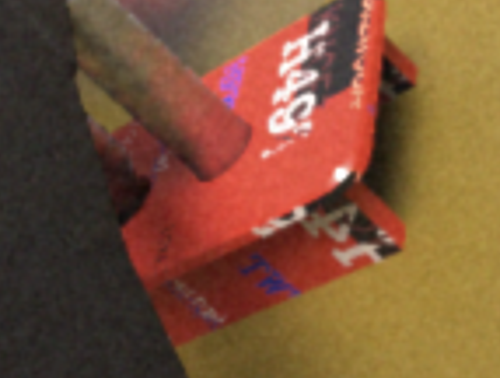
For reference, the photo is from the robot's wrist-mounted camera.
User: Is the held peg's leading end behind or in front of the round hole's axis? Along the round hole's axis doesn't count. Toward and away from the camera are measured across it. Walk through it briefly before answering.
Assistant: Tip at (133, 202), round hole at (125, 204)
Gap along the axis ≈ 0.1 mm
Pushed straight in, it lands at (134, 202)
Its miss has a component of 6.0 px toward the viewer
Scale that way ≈ 4.04 px/mm
Offset = 6.0 / 4.04 = 1.5 mm
=> In front
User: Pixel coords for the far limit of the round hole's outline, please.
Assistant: (114, 194)
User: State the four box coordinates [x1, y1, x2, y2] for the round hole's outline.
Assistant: [99, 175, 151, 233]
